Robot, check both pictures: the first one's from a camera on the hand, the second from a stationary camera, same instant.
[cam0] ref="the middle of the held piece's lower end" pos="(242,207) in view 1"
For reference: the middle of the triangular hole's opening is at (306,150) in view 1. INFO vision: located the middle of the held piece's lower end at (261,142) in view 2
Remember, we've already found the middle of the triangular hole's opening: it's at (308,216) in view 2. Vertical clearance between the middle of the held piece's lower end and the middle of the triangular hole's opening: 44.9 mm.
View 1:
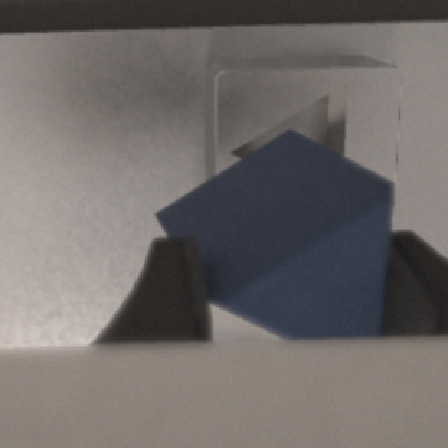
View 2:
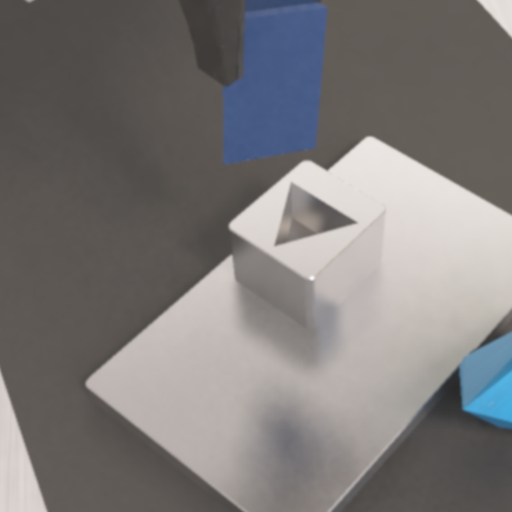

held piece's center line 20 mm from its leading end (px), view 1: (276,241)
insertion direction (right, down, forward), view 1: [0.01, -0.31, 0.95]
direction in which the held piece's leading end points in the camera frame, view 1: [-0.11, -0.30, 0.95]
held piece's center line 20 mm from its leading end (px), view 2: (263,77)
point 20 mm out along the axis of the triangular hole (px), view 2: (307,170)
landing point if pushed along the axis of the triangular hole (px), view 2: (268,252)
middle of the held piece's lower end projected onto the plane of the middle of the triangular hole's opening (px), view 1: (216,155)
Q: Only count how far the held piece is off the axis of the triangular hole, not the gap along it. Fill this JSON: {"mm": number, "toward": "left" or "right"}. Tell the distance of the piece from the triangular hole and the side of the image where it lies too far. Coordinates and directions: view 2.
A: {"mm": 12.3, "toward": "left"}
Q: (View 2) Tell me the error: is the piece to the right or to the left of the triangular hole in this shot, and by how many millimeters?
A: To the left, 12.3 millimeters
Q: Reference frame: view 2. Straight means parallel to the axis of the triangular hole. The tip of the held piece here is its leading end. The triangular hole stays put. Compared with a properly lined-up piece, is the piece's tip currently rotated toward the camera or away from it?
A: The tip is rotated 5° toward the camera.
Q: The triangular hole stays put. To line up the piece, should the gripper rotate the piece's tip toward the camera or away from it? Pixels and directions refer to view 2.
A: Rotate the tip 5° away from the camera.
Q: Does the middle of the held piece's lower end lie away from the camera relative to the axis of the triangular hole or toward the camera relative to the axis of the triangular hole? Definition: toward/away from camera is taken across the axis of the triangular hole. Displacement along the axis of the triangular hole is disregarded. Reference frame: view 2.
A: toward
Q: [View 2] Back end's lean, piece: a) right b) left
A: a
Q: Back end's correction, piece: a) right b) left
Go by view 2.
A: b
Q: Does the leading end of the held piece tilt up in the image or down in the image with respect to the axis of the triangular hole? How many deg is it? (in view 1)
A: 0 degrees
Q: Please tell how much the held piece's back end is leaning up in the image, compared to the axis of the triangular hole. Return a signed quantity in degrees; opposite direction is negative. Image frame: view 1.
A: 0
